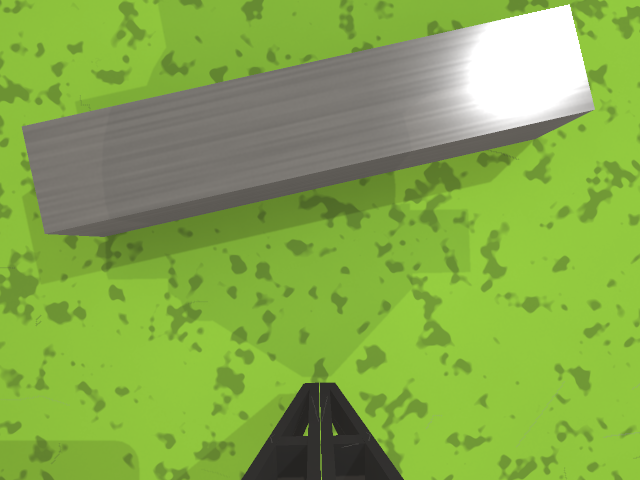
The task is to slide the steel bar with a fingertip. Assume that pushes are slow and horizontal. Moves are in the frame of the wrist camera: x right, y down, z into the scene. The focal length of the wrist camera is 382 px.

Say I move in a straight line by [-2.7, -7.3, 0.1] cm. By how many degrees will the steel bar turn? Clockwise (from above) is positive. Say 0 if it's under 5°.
18

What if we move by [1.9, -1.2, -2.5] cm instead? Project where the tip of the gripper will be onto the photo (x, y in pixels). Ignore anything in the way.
[405, 387]
